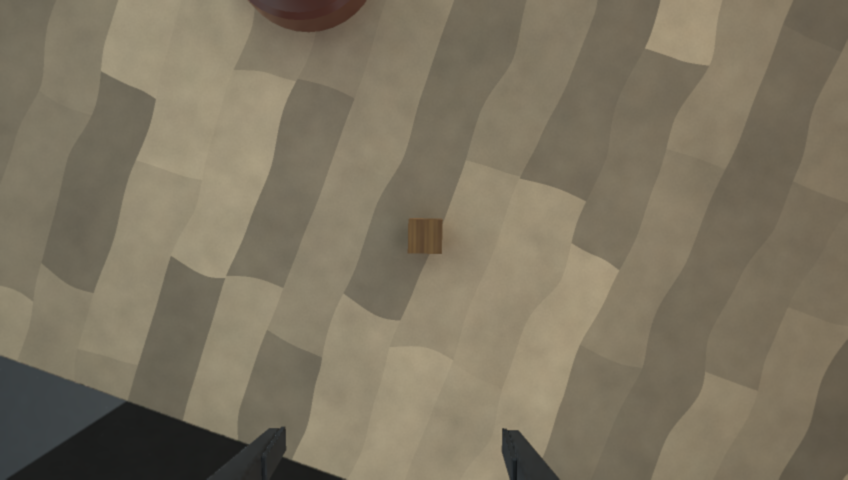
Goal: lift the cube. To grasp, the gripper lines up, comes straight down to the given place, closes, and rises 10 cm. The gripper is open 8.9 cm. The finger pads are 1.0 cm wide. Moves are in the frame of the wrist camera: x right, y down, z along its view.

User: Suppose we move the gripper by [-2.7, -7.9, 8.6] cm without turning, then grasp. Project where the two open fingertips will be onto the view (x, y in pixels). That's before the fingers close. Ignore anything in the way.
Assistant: [288, 244] and [431, 244]

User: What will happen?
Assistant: A finger hits the cube on the way in.

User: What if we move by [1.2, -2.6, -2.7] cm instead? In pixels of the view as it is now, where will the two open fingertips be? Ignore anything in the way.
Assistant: [295, 400] and [551, 402]

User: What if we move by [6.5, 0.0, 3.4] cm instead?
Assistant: [439, 405] and [620, 407]
